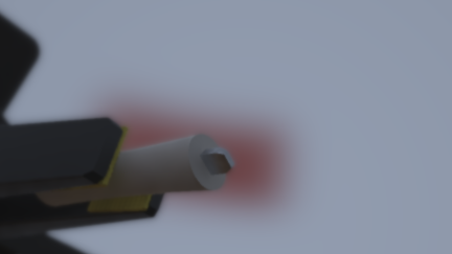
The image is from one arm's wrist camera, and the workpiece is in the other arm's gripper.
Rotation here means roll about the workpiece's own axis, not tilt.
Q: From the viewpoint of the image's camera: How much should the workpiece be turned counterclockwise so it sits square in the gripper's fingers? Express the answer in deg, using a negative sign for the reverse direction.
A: +25
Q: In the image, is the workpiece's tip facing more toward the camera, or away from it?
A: Toward
